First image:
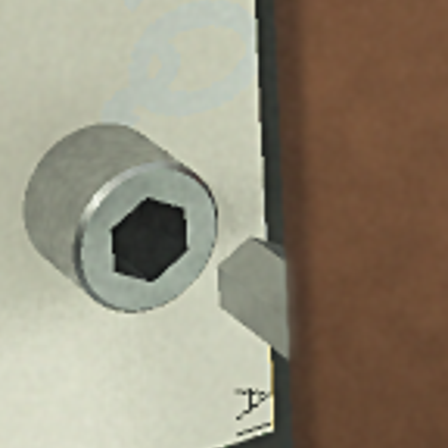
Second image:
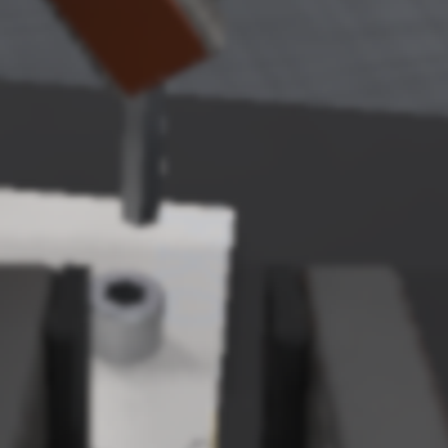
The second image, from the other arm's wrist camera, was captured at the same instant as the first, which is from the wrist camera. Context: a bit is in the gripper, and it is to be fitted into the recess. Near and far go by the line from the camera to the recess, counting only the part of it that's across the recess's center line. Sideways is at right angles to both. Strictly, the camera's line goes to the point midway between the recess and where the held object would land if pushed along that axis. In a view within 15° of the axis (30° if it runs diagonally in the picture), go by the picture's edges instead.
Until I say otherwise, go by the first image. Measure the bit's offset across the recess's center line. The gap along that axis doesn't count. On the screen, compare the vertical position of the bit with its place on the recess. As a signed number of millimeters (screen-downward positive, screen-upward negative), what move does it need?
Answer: +2.2 mm

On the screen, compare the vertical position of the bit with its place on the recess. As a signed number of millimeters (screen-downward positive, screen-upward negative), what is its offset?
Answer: -2.2 mm

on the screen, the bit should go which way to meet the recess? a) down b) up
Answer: a
